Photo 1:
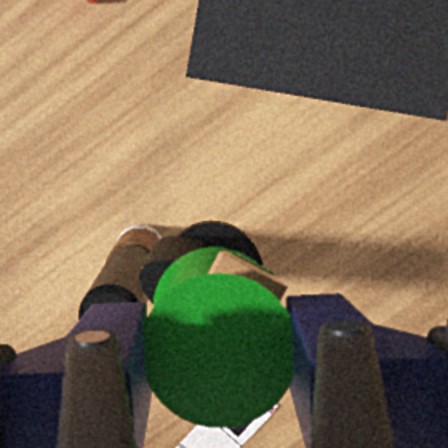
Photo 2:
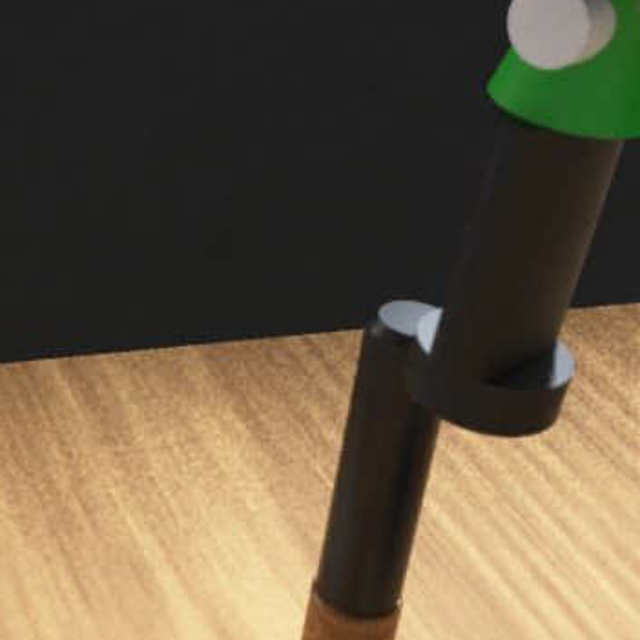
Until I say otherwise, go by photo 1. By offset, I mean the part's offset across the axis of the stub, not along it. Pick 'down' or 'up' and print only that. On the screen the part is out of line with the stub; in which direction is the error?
up
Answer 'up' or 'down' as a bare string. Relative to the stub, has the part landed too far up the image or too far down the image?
up
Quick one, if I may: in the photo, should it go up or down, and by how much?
Down, 14 mm
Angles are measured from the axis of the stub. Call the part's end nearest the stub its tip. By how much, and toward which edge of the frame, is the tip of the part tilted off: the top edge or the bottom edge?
3° toward the bottom edge
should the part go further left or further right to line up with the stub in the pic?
further left
